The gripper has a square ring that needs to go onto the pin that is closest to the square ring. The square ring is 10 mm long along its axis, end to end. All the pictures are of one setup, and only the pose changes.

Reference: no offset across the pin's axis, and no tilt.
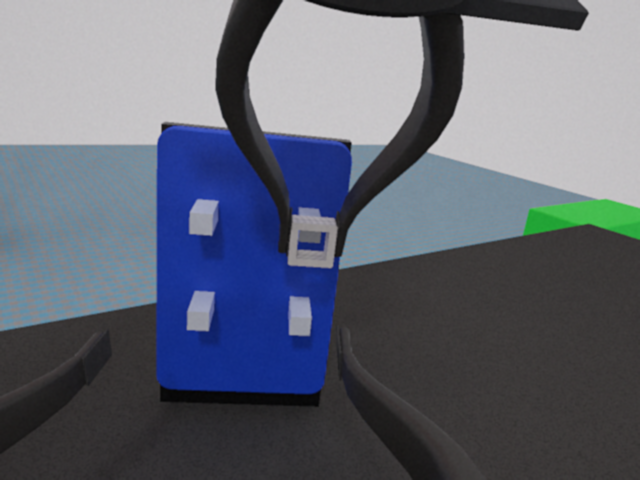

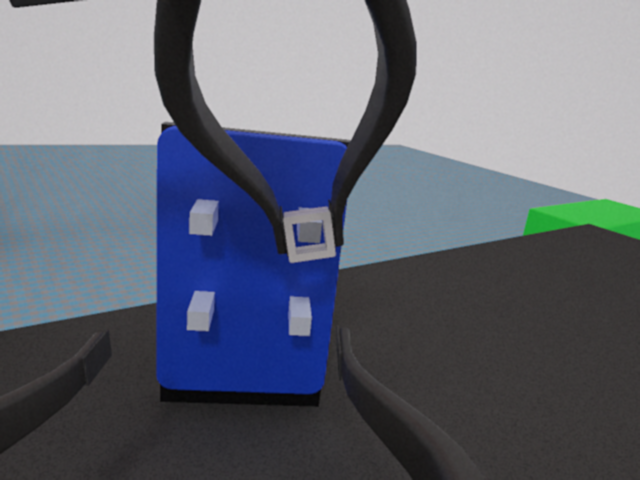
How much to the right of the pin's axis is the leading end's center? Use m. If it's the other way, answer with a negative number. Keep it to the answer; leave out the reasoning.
-0.0007

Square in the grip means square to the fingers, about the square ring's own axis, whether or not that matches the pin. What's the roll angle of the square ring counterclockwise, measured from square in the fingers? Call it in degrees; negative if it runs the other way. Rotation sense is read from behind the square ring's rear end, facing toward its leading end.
0.0

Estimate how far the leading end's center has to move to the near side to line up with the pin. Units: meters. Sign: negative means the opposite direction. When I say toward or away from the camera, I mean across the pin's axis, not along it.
-0.0047

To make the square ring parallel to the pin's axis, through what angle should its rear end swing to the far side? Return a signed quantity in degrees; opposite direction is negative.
5.3

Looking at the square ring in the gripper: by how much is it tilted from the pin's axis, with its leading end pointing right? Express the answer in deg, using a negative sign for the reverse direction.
-1.0

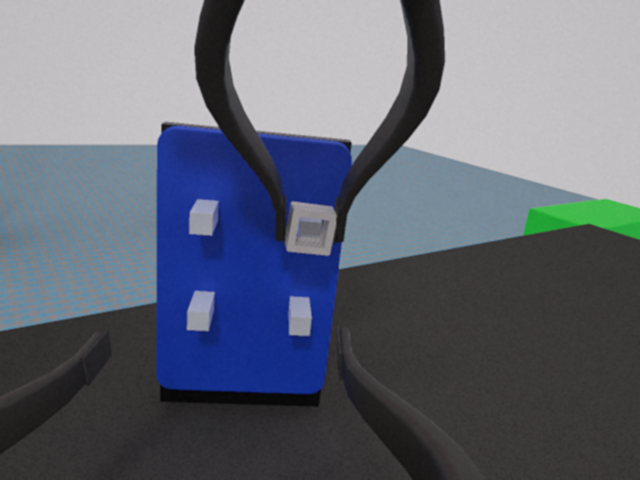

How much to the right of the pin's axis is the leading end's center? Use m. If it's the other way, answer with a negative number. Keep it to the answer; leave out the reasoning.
-0.0001

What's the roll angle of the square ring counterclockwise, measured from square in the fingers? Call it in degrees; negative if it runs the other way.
-8.2

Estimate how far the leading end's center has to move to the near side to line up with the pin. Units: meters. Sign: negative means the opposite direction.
-0.0046

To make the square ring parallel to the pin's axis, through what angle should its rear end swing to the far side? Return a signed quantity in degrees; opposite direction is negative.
-3.0

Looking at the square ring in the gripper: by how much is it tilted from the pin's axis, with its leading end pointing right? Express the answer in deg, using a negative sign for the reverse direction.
-4.7
